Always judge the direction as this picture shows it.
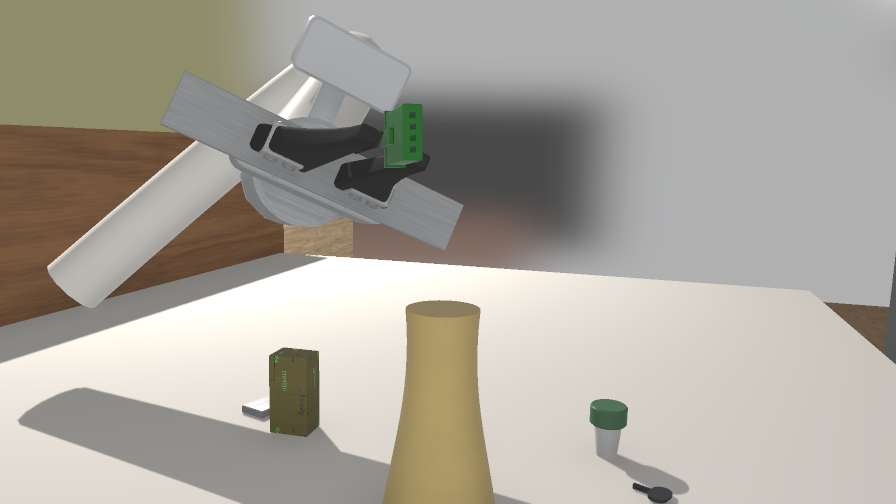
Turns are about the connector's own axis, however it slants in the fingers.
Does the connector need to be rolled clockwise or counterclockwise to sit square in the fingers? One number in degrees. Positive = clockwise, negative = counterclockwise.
+24
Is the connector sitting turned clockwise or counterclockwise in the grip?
Counterclockwise
